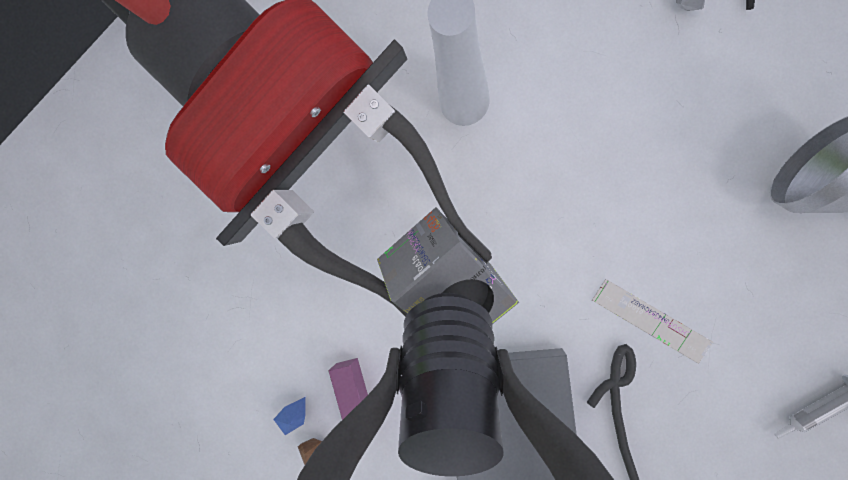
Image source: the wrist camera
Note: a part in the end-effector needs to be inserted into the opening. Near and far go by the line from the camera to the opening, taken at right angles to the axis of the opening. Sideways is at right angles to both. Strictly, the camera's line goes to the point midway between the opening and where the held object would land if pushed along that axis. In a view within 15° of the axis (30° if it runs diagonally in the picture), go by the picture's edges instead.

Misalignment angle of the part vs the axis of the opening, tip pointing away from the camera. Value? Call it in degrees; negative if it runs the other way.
-1

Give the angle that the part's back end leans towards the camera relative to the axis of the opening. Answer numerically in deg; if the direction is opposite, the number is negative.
-1

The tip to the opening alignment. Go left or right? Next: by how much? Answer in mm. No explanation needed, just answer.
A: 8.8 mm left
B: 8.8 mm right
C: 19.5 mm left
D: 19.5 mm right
B

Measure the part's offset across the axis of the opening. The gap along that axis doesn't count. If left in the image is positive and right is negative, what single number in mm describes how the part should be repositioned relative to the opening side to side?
-8.8 mm

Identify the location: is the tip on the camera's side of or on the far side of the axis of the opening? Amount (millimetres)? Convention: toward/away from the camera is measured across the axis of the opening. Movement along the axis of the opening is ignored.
Camera's side, 5.6 mm

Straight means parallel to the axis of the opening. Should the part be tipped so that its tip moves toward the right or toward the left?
Its tip should move toward the left.

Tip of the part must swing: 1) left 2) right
1
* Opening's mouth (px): [464, 306]
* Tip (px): [447, 314]
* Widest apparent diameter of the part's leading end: 62 px
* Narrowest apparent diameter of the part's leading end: 41 px
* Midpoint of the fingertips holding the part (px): [448, 356]
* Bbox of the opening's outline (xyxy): [433, 279, 494, 331]
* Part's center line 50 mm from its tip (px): [449, 416]
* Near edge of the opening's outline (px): [453, 284]
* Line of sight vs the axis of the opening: 44°
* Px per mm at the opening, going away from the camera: 1.5
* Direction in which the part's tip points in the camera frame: [0.03, -0.63, 0.77]
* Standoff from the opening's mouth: 5.4 mm
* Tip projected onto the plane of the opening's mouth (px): [444, 307]
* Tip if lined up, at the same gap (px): [468, 313]
